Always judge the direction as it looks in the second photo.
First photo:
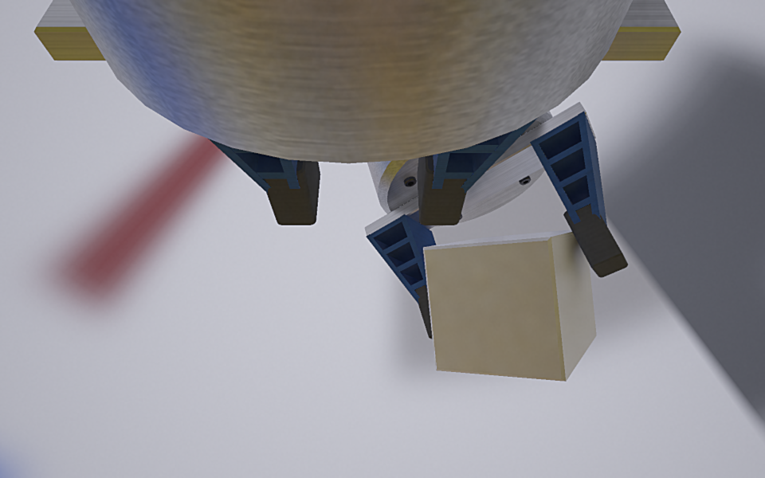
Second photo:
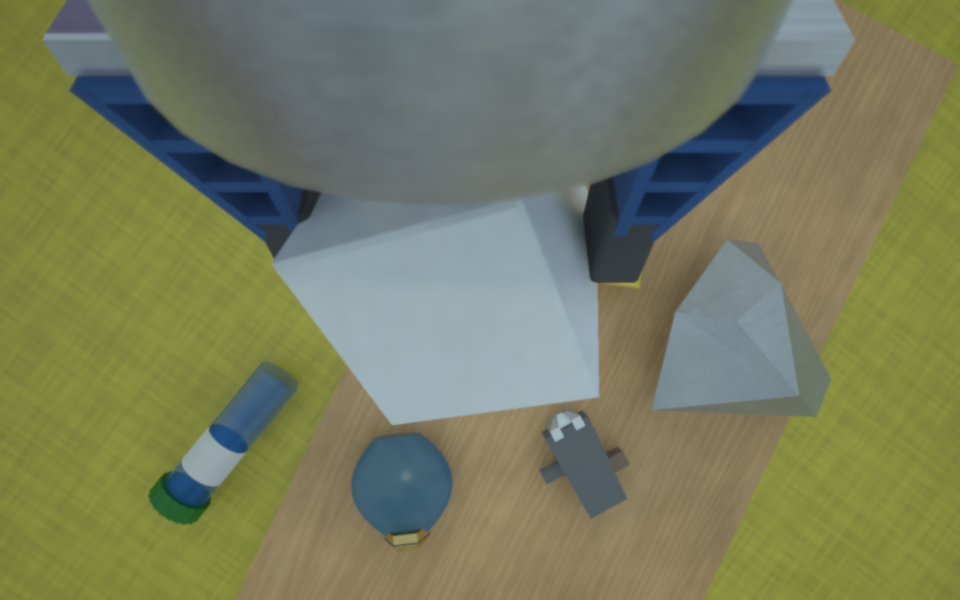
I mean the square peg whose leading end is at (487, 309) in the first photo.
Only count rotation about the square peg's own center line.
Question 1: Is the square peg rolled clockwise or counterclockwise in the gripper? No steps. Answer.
counterclockwise

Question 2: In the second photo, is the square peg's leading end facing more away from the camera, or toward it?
away

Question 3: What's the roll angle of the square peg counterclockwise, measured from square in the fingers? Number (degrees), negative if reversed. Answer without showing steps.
22
